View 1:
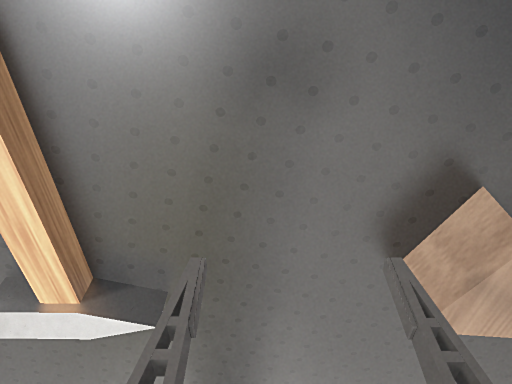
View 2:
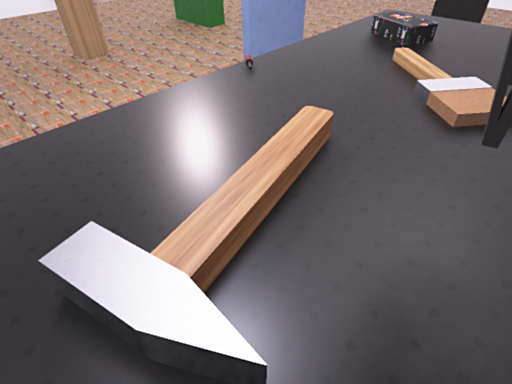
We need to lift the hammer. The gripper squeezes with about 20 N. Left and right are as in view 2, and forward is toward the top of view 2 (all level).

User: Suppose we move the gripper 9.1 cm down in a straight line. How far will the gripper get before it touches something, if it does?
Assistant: About 7.2 cm
